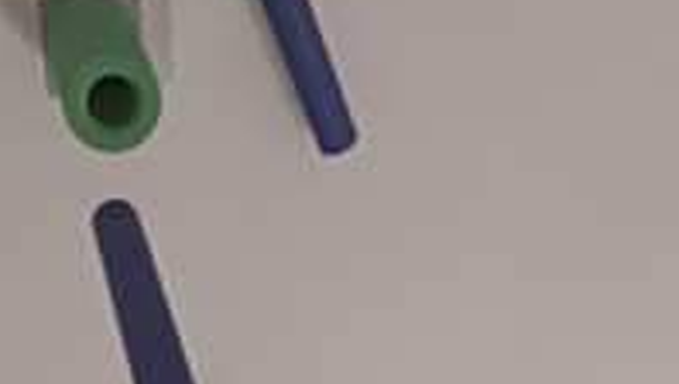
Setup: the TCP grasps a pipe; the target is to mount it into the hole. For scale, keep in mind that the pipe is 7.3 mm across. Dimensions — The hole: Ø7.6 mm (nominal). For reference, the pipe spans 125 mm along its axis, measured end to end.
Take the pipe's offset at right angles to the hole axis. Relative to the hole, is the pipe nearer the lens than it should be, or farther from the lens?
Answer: Farther
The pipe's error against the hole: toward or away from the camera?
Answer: Away
